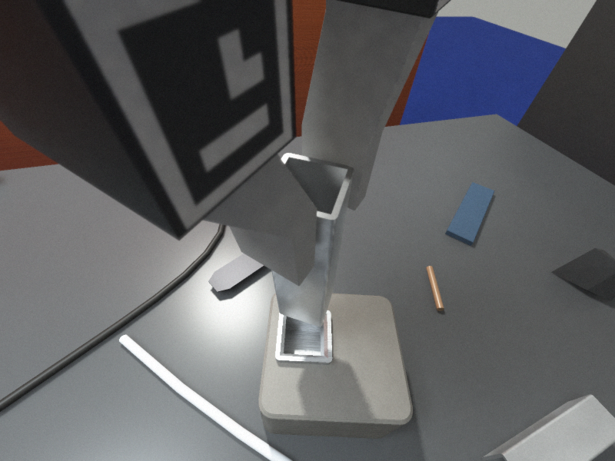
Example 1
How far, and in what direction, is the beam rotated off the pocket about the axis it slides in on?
16 degrees clockwise

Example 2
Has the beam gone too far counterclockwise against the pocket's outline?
No

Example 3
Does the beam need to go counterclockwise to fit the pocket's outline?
Yes

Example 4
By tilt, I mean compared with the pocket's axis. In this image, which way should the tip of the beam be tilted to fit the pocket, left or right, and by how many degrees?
Left, 3 degrees

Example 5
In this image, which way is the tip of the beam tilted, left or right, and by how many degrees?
Right, 3 degrees

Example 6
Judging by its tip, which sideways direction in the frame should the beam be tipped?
Left

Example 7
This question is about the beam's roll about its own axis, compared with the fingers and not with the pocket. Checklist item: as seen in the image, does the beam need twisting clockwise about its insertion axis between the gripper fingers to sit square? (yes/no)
Yes

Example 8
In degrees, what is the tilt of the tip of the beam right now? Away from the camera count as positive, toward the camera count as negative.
+6°

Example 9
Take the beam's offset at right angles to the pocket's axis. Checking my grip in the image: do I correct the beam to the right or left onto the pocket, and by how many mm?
Right, 1.1 mm

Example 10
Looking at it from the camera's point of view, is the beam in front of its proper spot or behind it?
behind

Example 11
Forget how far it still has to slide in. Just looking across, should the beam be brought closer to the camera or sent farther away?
closer

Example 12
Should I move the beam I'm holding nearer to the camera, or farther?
I should move it nearer.
